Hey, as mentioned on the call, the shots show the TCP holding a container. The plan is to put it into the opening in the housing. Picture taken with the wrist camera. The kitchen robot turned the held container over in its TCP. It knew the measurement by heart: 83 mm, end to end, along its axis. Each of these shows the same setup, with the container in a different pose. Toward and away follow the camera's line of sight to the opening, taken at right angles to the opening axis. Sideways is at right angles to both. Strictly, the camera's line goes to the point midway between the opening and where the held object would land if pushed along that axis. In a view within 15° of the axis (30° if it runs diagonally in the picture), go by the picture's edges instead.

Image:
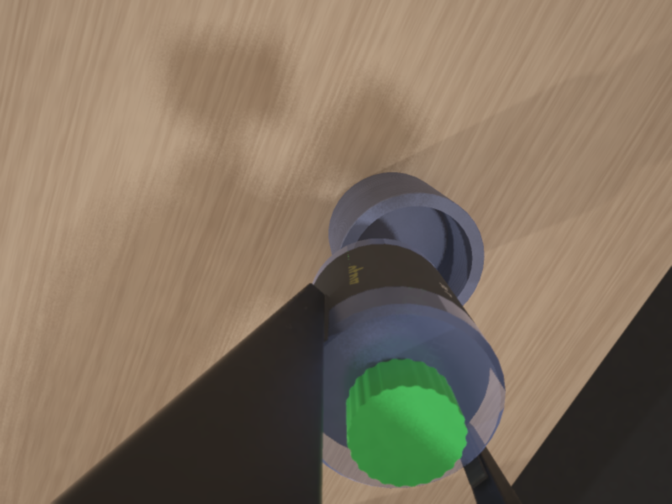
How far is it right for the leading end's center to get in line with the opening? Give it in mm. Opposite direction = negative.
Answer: 21.5
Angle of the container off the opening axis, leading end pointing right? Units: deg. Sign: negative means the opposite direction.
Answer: 3
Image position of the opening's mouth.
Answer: (411, 266)

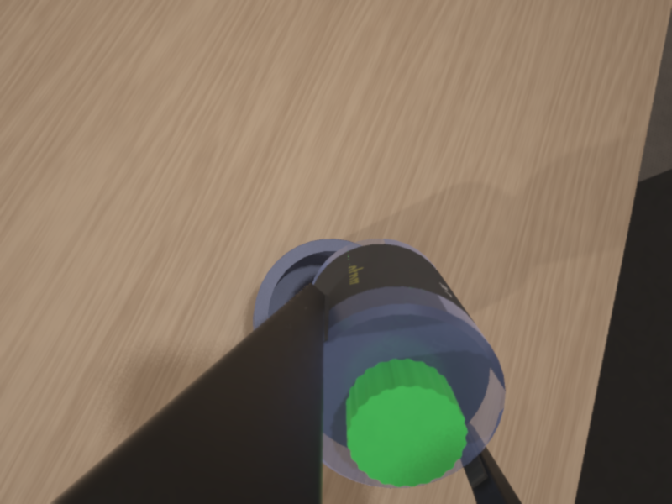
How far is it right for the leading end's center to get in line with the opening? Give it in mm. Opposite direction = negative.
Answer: -14.8
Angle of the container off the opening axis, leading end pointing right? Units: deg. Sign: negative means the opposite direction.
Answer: 10
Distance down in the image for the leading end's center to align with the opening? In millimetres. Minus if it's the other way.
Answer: 4.4
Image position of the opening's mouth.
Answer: (334, 314)

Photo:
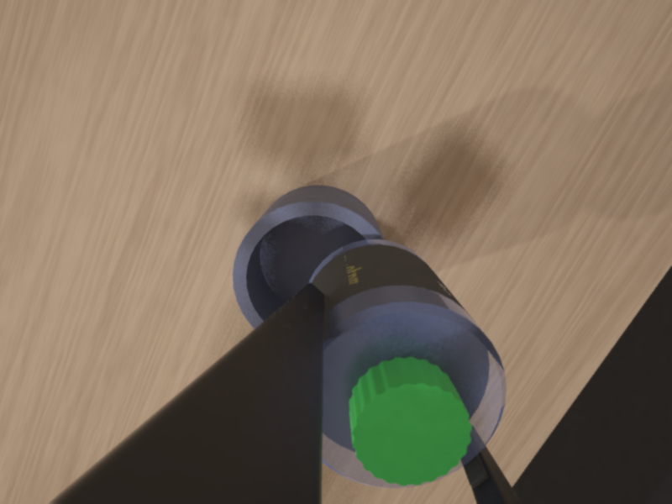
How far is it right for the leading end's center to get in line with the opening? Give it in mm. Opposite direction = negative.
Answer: -25.2
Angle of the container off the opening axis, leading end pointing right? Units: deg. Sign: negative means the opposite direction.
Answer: -2
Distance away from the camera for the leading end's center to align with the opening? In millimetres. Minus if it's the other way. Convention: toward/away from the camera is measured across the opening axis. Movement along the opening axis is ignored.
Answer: -7.2
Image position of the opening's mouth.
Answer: (313, 281)

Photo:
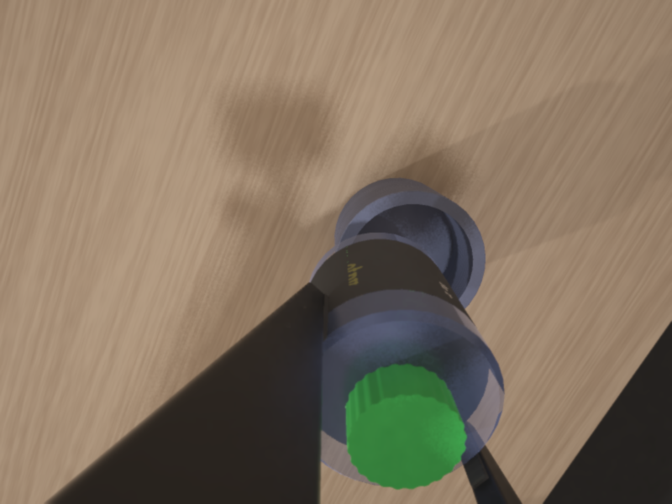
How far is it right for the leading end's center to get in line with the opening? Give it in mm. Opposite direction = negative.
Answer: 19.8
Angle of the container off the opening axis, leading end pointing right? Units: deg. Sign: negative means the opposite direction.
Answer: 1
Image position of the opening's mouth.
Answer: (410, 266)

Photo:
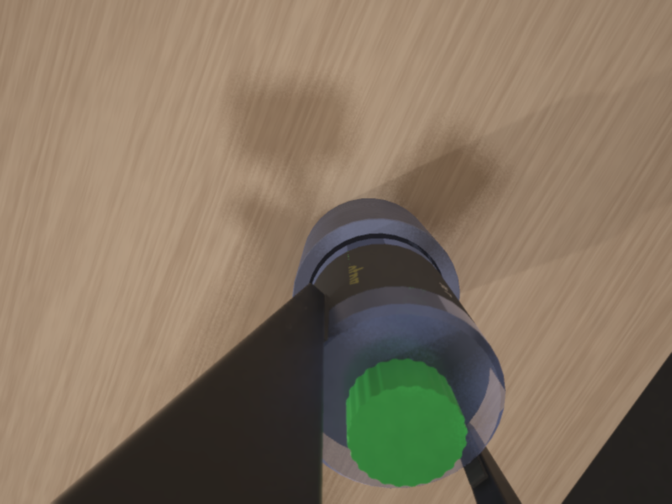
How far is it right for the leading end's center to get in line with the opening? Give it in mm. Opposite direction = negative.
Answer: 0.0
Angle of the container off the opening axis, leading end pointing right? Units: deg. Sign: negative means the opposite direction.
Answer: 0
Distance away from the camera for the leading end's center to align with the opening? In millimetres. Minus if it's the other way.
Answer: 0.0
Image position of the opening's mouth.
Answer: (376, 300)

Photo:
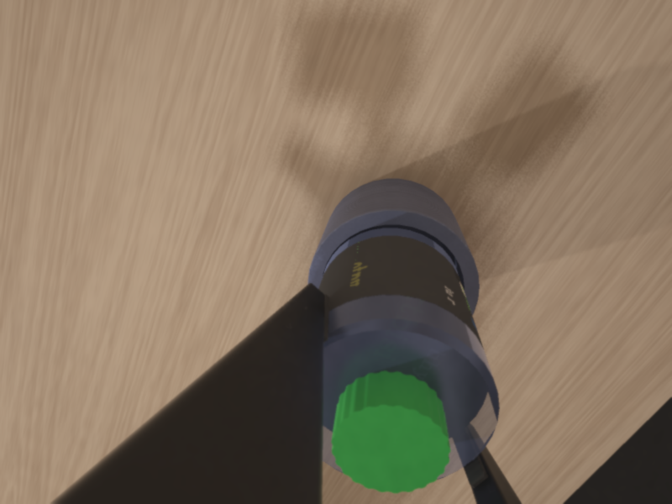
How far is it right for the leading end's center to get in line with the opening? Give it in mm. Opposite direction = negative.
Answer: 0.7
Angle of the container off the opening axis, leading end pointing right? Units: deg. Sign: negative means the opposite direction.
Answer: 0
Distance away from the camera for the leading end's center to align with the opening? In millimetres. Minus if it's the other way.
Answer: 0.8
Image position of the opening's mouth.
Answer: (391, 291)

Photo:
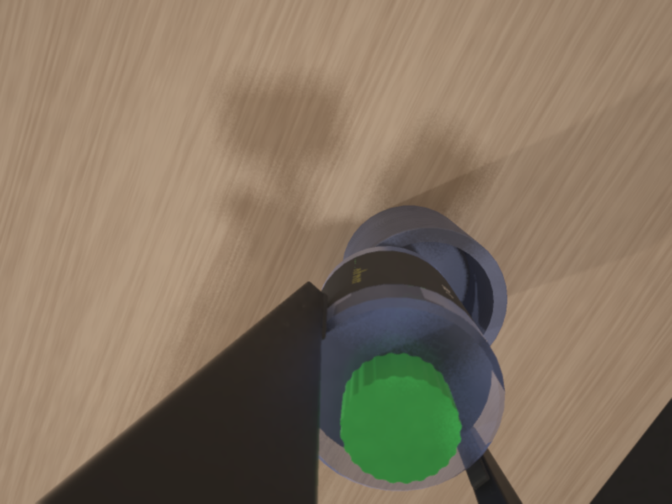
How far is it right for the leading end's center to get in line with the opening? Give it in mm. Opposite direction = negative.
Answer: 16.9
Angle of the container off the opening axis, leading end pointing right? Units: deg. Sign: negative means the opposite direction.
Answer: 2
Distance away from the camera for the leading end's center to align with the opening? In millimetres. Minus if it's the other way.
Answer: 7.2
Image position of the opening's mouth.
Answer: (425, 307)

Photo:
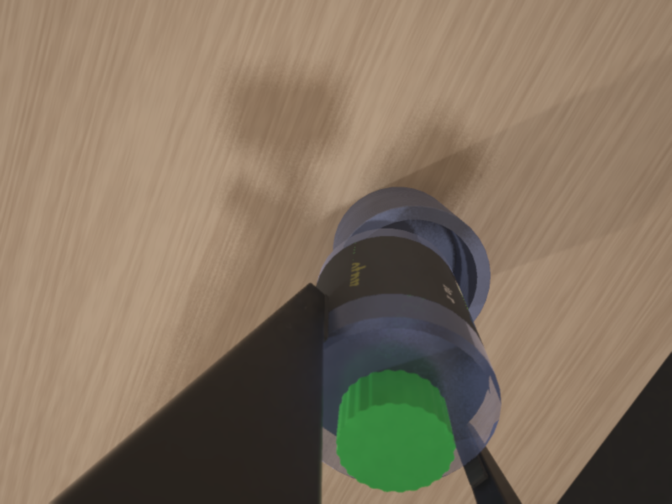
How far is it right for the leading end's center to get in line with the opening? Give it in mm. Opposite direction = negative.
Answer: 11.9
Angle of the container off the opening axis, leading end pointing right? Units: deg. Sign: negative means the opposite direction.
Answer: 6
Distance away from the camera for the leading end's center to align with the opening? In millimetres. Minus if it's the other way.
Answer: 6.8
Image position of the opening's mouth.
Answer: (411, 283)
